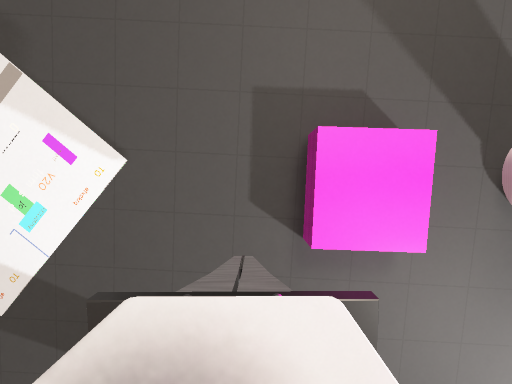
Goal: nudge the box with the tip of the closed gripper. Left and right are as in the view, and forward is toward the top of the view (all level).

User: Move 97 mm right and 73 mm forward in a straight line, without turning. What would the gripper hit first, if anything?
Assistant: Nothing
